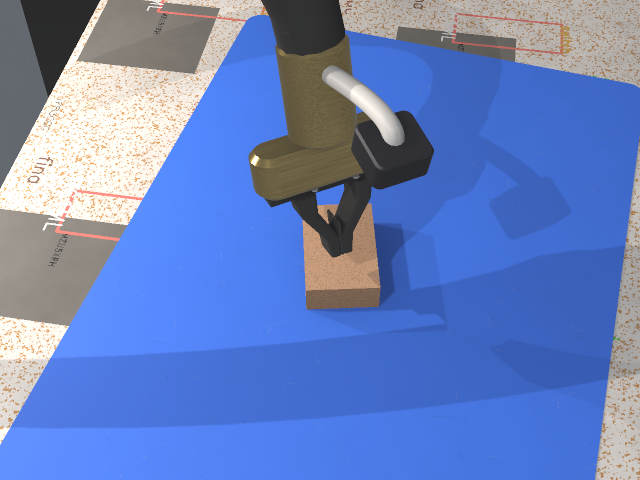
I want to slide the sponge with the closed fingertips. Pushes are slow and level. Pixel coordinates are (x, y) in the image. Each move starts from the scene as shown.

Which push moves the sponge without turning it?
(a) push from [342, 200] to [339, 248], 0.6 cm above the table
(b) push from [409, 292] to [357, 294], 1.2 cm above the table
(a)

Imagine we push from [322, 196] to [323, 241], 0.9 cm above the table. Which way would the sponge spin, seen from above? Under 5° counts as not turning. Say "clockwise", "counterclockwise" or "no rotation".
counterclockwise

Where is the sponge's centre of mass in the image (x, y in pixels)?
[339, 254]
